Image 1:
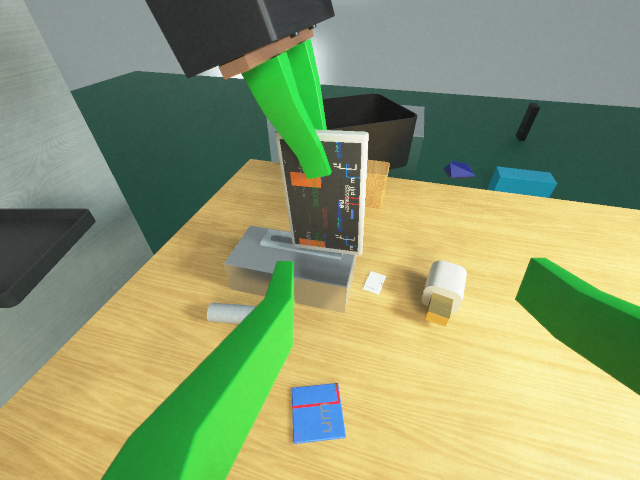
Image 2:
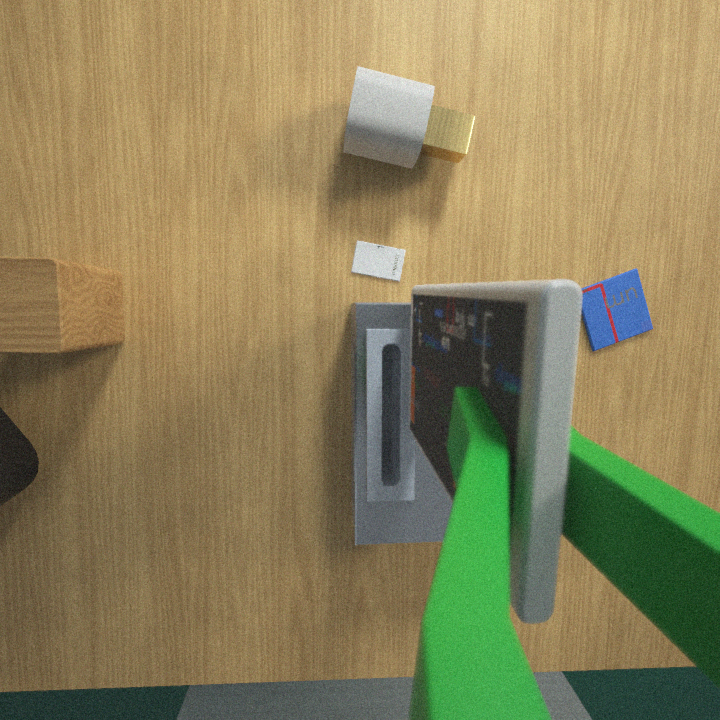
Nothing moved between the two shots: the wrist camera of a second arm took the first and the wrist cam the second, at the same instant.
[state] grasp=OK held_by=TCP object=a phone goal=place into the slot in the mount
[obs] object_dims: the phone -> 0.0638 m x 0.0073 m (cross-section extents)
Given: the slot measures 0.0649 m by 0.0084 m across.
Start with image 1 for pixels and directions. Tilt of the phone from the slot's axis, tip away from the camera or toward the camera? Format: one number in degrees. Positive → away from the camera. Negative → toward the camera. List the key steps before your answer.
Tip at (326, 249)
50 mm back along its center line: (324, 202)
If it were straight, that would be at (327, 202)
The difference has a component of 0.1 px toward the camera
At about 0.72 px/mm, that's 0.1 / 0.72 = 0.1 mm
Its back end leans asin(0.1 / 50) = 0° that way
Final answer: 0

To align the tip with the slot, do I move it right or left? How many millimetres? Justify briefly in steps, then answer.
Tip at (326, 249), slot at (302, 242)
Gap along the axis ≈ 6.5 mm
Pushed straight in, it lands at (326, 254)
Its miss has a component of 23.7 px right
Scale that way ≈ 1.07 px/mm
Offset = 23.7 / 1.07 = 22.1 mm
Final answer: Left, 22.1 mm

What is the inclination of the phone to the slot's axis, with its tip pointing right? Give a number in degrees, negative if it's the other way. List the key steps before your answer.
Tip at (326, 249)
50 mm back along its center line: (324, 202)
If it were straight, that would be at (327, 202)
The difference has a component of 3.6 px left
At about 1.27 px/mm, that's 3.6 / 1.27 = 2.8 mm
Its back end leans asin(2.8 / 50) = 3° that way, so its tip points right
Final answer: 3

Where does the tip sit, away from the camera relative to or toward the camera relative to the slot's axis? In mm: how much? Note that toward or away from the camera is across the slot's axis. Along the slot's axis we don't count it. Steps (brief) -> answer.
Image 1: tip at (326, 249), slot at (302, 242)
Image 2: tip at (417, 361), slot at (391, 417)
Let g be the gap along the axis, d the offset away from image 1's camera, and s the offset to the right in image 1
s ≈ 22.2 mm
In image 1 it looks -7.1 mm out along the axis: 0.75 g + 0.66 d - 0.03 s = -7.1
In image 2 it looks 21.2 mm across the axis (right is positive): -0.98 d + 0.21 s = 21.2
Solving: g = 6.3 mm, d = -16.9 mm
Final answer: Toward, 16.9 mm
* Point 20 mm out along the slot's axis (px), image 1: (301, 226)
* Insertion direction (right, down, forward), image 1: [0.00, 0.75, 0.66]
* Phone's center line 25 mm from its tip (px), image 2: (432, 372)
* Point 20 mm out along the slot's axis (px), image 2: (398, 429)
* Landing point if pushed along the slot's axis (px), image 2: (414, 359)

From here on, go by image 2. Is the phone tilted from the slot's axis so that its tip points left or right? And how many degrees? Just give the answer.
Left, 1°
